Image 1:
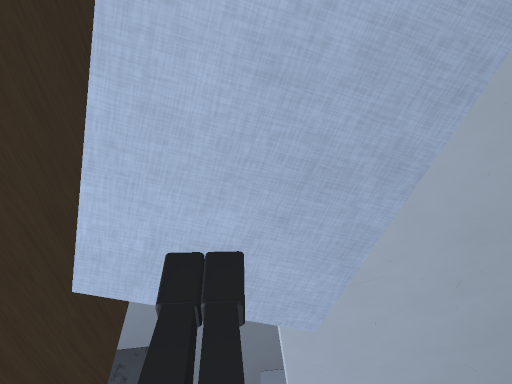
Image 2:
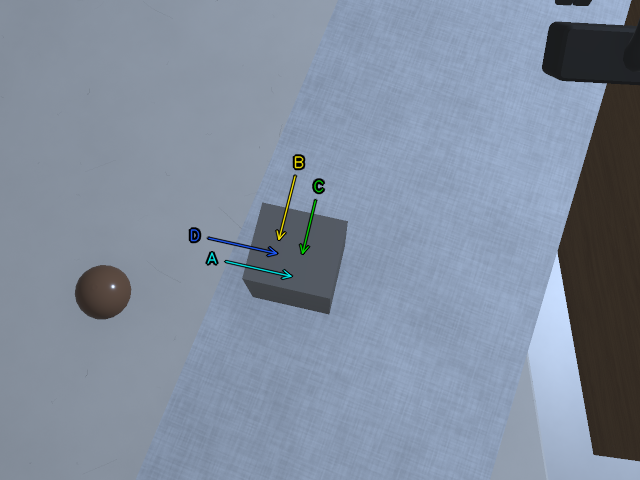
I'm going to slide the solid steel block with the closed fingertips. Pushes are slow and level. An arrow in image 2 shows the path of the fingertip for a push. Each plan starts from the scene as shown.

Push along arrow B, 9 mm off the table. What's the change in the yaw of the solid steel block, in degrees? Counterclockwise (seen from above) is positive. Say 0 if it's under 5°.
15

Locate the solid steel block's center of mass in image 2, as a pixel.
(297, 261)

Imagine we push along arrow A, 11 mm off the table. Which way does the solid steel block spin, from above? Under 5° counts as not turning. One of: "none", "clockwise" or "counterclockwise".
counterclockwise
